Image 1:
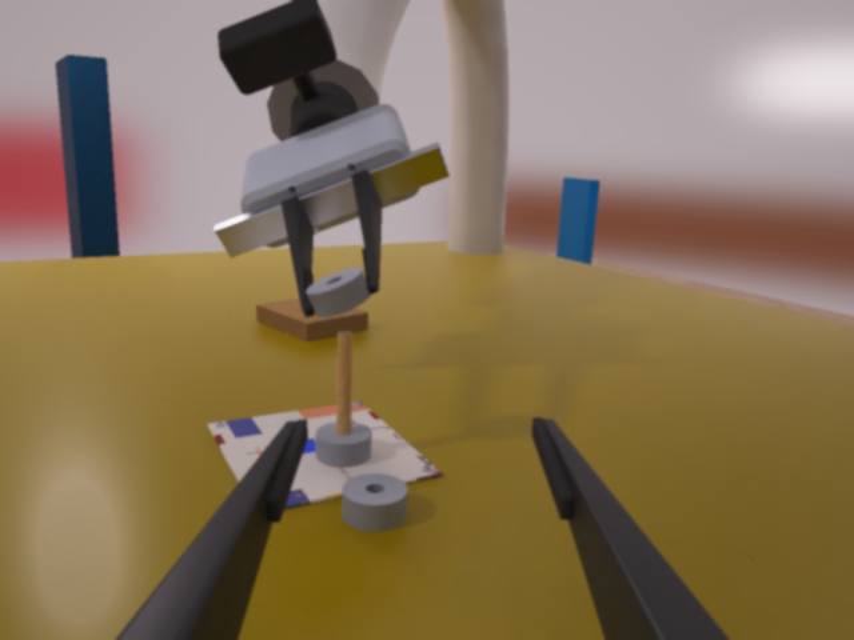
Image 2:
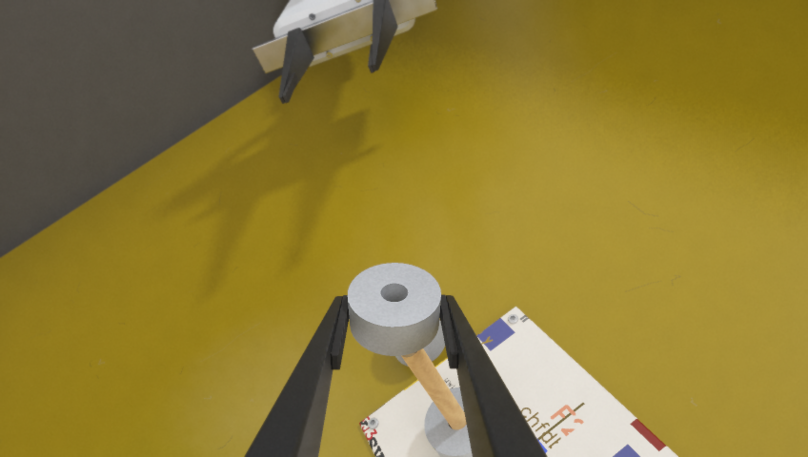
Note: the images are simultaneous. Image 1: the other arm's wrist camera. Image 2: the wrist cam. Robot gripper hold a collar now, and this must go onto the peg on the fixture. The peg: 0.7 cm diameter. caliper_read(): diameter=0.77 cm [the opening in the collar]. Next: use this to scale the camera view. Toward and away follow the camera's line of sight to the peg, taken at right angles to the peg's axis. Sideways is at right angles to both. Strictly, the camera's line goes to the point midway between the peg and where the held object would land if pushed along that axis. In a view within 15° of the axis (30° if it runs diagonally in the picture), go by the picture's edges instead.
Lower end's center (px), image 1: (344, 303)
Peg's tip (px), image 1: (345, 333)
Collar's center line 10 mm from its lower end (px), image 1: (335, 283)
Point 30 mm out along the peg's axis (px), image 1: (346, 267)
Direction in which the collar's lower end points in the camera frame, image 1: [0.34, 0.88, 0.33]
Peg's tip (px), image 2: (409, 347)
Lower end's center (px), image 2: (394, 321)
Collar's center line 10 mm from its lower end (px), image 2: (394, 296)
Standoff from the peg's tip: 13.5 mm
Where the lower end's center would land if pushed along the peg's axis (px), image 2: (411, 347)
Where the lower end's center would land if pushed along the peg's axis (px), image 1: (343, 333)

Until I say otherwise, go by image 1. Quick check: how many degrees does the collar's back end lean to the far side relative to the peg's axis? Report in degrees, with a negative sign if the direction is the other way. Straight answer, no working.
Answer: -4

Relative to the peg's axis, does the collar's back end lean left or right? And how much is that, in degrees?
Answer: Left, 23°

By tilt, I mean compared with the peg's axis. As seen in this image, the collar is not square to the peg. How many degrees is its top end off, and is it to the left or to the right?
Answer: 23 degrees, to the left

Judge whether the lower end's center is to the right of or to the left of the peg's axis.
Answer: Left

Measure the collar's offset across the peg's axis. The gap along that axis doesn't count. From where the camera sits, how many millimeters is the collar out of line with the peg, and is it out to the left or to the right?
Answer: 0.7 mm, to the left

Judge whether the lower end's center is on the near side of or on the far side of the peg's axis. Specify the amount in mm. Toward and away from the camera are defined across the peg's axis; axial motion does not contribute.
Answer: Far side, 0.2 mm
